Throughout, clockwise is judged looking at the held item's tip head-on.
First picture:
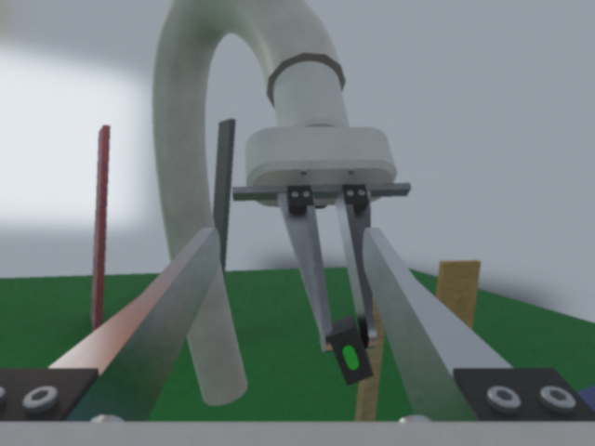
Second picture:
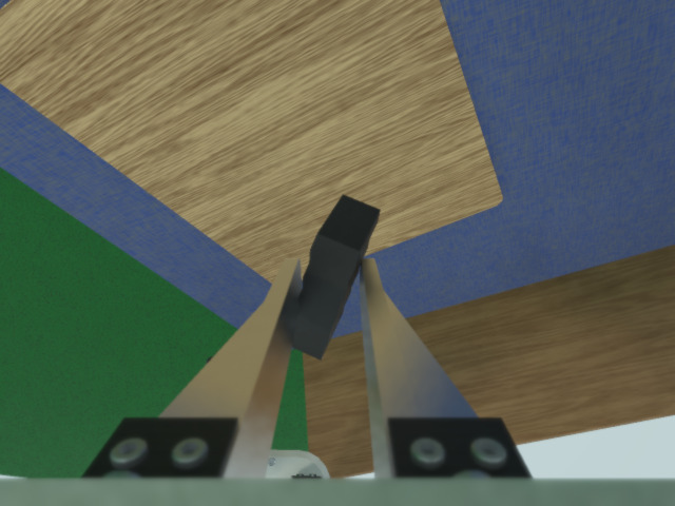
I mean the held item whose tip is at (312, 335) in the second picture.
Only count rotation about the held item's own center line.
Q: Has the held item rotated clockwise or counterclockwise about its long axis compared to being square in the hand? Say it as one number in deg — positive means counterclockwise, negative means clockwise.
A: 19

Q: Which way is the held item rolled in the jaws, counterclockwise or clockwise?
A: counterclockwise
